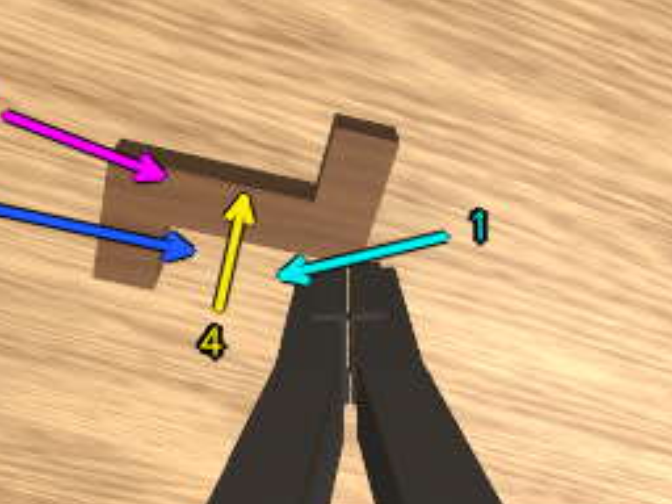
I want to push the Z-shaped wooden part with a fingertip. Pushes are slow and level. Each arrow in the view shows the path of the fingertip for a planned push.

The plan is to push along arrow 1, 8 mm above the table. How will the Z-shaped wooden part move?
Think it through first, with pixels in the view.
The push goes from (443, 236) to (283, 275).
In the view, it goes mostly left.
The center of mass is at (242, 203).
The push's line passes below the center of mass.
Pushing left, below the center of mass, turns it clockwise.
Answer: It slides, and turns clockwise by about 20° (seen from above).
